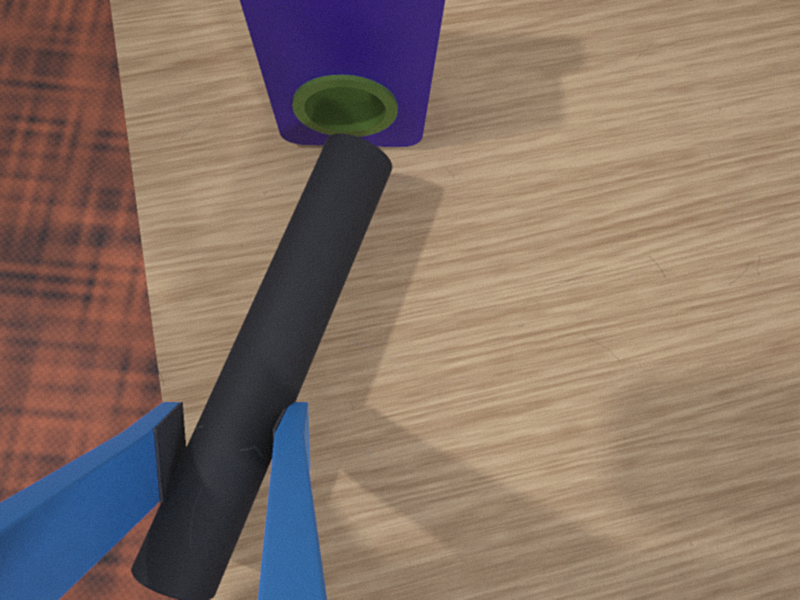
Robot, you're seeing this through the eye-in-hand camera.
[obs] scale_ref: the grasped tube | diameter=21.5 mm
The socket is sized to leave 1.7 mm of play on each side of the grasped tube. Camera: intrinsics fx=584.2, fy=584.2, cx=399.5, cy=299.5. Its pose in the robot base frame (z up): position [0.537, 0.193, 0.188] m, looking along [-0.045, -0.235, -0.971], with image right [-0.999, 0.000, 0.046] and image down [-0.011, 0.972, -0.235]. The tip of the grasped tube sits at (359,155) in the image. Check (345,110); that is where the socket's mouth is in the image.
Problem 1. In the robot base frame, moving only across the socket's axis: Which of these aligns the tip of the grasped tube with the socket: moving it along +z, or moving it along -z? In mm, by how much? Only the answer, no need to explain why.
1.1 mm +z
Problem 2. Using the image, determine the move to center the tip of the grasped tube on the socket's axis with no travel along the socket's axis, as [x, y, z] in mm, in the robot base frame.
[4.4, 0.0, 1.1]
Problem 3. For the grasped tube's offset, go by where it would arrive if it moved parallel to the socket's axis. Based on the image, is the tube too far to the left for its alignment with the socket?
No
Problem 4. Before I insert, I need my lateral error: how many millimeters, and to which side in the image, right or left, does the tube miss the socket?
4.5 mm, right
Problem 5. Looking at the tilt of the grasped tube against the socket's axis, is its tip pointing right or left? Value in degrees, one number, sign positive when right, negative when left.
21
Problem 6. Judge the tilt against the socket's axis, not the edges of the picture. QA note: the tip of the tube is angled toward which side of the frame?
Right
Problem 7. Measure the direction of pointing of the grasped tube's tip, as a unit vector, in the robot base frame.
[-0.35, -0.94, -0.01]
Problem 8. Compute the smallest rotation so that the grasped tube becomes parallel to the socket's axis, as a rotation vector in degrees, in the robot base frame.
[-1, 0, 20]
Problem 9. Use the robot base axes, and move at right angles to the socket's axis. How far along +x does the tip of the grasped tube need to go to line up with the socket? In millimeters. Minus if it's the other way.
4.4
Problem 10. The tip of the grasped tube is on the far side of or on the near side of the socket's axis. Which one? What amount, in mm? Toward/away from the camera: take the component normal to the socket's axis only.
0.9 mm to the far side
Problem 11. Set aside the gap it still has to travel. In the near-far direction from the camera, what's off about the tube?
It's too far from the camera.
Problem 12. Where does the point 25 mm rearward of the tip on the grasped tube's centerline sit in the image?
(327,228)
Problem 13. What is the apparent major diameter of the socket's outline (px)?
81
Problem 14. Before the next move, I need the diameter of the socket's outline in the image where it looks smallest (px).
44
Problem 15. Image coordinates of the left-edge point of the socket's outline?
(304,108)
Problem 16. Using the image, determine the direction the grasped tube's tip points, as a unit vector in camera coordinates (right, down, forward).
[0.35, -0.90, 0.25]
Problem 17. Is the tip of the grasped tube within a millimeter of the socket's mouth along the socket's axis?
no
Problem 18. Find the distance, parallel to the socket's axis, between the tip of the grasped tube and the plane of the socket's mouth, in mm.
14.3 mm
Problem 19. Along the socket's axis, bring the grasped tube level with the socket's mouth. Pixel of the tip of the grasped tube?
(360,113)
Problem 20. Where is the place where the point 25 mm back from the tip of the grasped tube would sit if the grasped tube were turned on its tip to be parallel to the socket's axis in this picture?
(357,234)
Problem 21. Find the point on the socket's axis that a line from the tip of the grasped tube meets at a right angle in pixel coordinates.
(344,153)
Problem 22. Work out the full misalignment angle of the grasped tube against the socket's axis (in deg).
21
